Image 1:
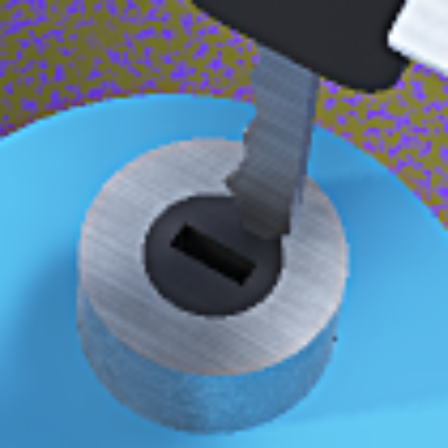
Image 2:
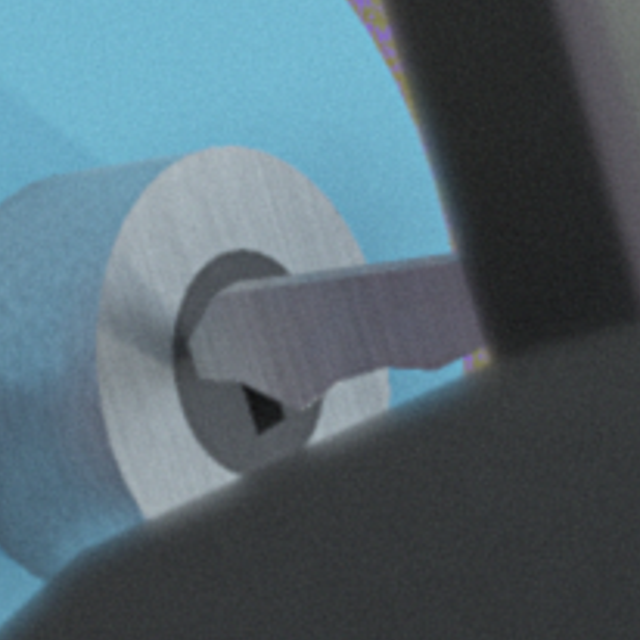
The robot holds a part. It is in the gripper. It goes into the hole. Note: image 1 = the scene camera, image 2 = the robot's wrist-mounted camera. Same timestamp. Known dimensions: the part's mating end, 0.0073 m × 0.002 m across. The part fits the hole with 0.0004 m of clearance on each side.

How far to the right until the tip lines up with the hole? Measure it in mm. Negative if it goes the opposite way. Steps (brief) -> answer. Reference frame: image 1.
Tip at x=258, y=225, hole at x=213, y=254
Gap along the axis ≈ 1.0 mm
Pushed straight in, it lands at x=257, y=230
Its miss has a component of 41.4 px to the right
Scale that way ≈ 10.64 px/mm
Offset = 41.4 / 10.64 = 3.9 mm
So: -3.9

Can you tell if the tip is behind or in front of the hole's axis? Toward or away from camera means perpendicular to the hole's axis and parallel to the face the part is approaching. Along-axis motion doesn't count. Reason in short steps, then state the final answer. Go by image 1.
Image 1: tip at x=258, y=225, hole at x=213, y=254
Image 2: tip at x=205, y=354, hole at x=251, y=363
Let g be the gap along the axis, d the offset away from image 1's camera, and s the offset to the right in image 1
s ≈ 3.9 mm
In image 1 it looks 3.2 mm out along the axis: 0.47 g + 0.88 d - 0.01 s = 3.2
In image 2 it looks -2.5 mm out along the axis: 0.75 g - 0.49 d - 0.44 s = -2.5
Solving: g = 1.0 mm, d = 3.1 mm
So: Behind

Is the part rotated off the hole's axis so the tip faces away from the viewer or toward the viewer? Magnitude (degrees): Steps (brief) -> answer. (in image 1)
Tip at x=258, y=225
30 mm back along its center line: x=279, y=57
If it were straight, that would be at x=279, y=57
The difference has a component of 0.0 px away from the viewer
At about 9.88 px/mm, that's 0.0 / 9.88 = 0.0 mm
Its rear end leans asin(0.0 / 30) = 0° that way
So: 0°
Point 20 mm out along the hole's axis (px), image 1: x=224, y=148
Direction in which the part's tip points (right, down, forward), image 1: [0.00, 0.49, 0.87]
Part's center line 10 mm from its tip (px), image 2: x=341, y=337
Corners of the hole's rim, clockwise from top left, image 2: x=216, y=306, x=245, y=289, x=285, y=419, x=256, y=436
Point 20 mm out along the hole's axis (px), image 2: x=528, y=330
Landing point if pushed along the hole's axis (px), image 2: x=191, y=355

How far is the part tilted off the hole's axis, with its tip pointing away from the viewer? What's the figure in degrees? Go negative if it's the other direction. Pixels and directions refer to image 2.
0
